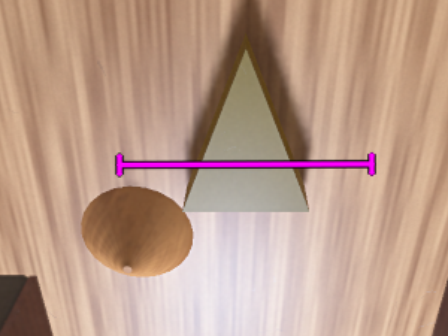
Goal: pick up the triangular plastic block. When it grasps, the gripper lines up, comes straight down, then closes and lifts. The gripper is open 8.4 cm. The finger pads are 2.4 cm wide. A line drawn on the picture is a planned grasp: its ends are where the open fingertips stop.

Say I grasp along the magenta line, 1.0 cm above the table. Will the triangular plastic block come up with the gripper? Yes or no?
Yes
